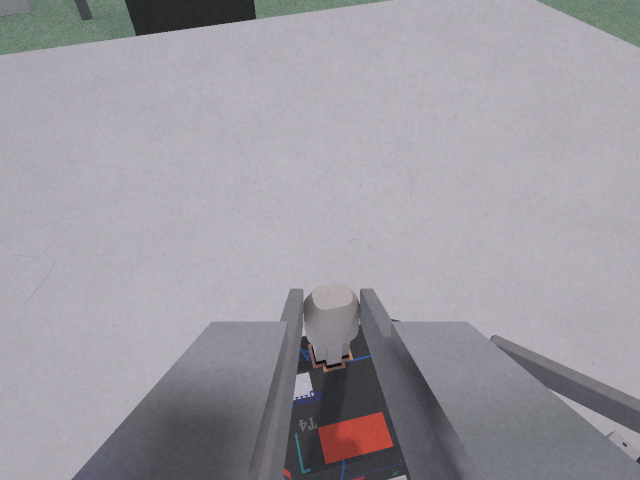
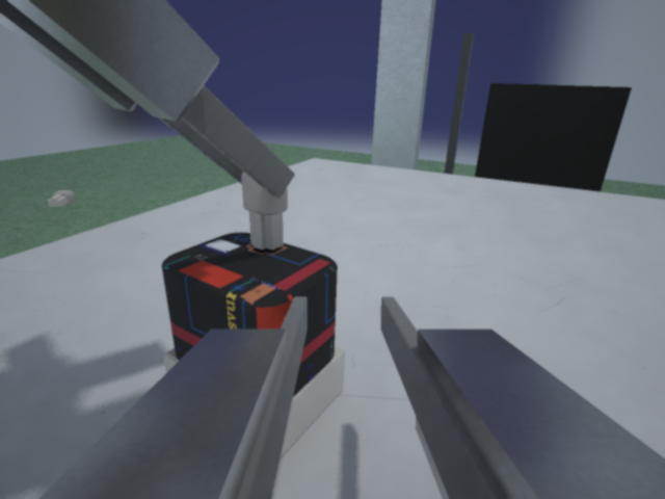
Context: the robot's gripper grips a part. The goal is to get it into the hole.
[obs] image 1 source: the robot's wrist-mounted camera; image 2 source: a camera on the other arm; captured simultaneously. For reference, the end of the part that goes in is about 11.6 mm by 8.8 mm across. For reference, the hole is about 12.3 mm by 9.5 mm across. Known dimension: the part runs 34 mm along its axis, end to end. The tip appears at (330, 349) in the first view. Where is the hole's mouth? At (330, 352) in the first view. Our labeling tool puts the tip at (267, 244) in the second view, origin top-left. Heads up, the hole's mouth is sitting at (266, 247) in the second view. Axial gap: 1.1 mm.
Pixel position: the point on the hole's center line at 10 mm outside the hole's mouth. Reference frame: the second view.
(265, 223)
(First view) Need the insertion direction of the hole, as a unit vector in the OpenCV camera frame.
[0.00, 0.67, 0.74]
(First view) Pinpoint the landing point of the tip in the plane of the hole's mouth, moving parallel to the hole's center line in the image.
(330, 351)
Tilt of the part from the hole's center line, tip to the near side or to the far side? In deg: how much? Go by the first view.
0 degrees
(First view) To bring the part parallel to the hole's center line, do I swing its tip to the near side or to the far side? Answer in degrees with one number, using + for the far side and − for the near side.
0
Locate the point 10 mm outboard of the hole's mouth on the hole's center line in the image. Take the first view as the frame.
(330, 338)
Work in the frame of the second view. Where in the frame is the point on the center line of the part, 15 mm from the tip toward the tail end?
(265, 208)
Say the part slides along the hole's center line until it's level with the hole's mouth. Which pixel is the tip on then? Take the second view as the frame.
(267, 247)
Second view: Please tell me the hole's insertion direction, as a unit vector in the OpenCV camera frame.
[-0.03, 0.92, 0.39]
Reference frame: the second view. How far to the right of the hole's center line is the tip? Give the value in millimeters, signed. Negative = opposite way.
0.3
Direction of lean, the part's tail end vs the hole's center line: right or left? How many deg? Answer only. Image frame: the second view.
0 degrees
